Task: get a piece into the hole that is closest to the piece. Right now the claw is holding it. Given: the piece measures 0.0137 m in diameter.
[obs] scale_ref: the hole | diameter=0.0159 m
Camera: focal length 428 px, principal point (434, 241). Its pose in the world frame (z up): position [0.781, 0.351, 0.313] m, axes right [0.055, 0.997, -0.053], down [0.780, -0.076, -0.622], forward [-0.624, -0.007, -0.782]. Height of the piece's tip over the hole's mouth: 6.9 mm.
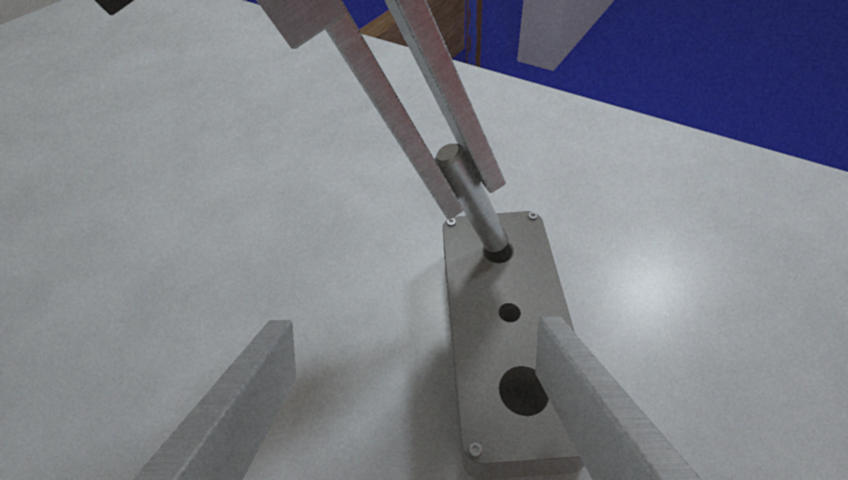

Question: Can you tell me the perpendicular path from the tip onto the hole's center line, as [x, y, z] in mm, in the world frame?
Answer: [-0.1, 1.0, 0.0]
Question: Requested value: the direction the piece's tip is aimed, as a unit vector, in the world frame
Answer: [0.03, 0.36, -0.93]
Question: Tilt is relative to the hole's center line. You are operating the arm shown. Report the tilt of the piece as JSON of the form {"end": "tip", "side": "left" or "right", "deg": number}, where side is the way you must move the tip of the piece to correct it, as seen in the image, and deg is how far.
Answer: {"end": "tip", "side": "left", "deg": 21}
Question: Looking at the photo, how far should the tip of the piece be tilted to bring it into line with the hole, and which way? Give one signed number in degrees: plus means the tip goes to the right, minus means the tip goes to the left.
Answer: -21°
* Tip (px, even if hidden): (497, 243)
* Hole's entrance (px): (498, 250)
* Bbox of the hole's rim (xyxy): [483, 239, 512, 262]
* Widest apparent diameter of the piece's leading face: 19 px
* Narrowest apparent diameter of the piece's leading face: 14 px
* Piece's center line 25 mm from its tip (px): (481, 214)
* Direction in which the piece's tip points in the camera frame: [0.41, 0.57, 0.71]
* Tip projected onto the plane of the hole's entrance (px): (496, 251)
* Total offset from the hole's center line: 1.0 mm
